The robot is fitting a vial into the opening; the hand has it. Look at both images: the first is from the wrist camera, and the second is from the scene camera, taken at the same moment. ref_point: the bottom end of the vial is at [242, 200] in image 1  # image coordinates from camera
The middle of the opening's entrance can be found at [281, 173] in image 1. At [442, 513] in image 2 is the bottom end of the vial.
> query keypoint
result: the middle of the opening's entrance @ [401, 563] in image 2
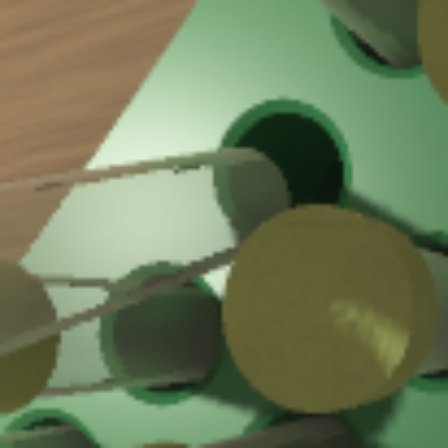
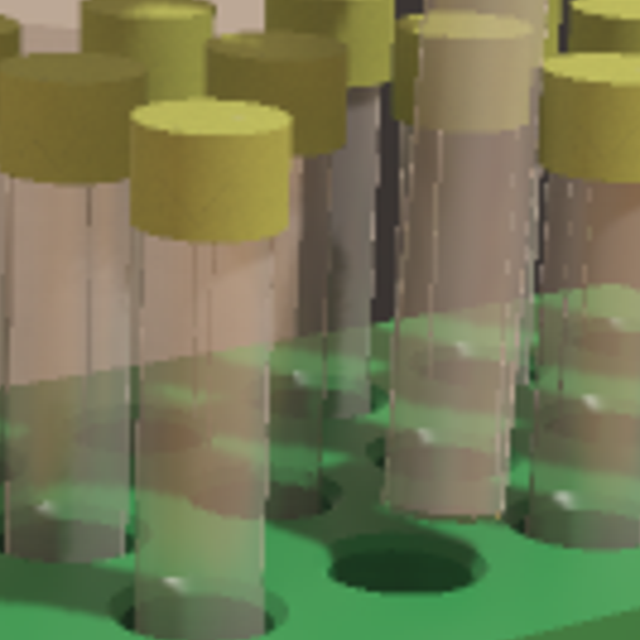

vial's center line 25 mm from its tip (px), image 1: [167, 221]
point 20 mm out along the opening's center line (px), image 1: [228, 155]
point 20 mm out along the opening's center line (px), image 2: [408, 398]
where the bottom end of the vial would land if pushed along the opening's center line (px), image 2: [440, 555]
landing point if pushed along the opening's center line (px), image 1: [255, 204]
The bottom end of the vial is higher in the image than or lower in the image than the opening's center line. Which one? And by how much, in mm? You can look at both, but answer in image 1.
5 mm lower
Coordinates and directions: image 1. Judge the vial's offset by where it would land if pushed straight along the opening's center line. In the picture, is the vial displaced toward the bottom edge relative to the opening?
Yes
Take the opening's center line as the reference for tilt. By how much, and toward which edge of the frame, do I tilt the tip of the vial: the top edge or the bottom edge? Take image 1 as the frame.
10° toward the bottom edge
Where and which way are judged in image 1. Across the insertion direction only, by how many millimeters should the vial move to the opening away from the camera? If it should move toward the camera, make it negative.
-2 mm
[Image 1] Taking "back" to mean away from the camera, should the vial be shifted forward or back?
forward
